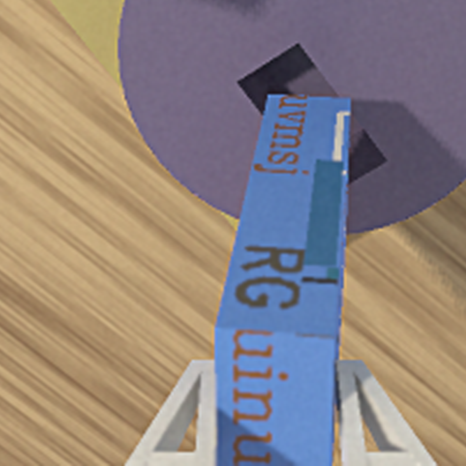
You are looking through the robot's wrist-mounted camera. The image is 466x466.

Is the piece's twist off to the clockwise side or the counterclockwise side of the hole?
clockwise
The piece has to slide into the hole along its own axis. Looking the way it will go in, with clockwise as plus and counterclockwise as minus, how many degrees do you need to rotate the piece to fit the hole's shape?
-36°
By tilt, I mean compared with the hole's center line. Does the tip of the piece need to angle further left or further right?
Further left
